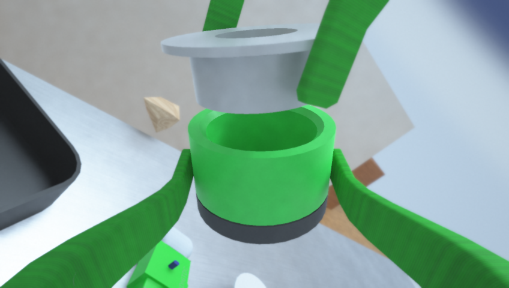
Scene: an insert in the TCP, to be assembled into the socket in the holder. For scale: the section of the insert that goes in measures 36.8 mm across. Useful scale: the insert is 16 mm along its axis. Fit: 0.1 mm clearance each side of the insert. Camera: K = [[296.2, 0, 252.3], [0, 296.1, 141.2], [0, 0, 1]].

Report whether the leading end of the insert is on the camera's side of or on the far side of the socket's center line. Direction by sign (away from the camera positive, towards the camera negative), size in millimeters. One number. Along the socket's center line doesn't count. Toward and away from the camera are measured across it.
-7.8

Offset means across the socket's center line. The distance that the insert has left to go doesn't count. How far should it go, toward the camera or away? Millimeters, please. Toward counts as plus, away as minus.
-7.8 mm

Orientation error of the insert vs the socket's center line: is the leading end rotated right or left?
right
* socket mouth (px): (261, 121)
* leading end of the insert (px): (259, 91)
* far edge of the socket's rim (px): (261, 102)
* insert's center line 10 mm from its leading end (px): (257, 56)
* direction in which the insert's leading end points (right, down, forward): [0.07, 0.90, 0.43]
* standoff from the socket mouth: 12.8 mm
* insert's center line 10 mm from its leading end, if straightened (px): (259, 56)
